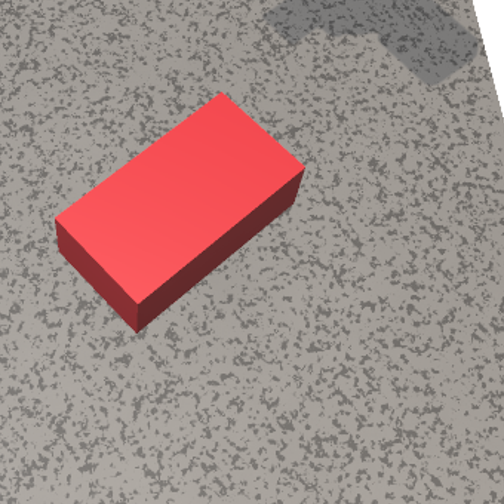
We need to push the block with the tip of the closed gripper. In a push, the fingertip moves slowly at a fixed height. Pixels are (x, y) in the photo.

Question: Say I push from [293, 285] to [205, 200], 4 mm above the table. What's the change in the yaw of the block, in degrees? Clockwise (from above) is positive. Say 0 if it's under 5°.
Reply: -19
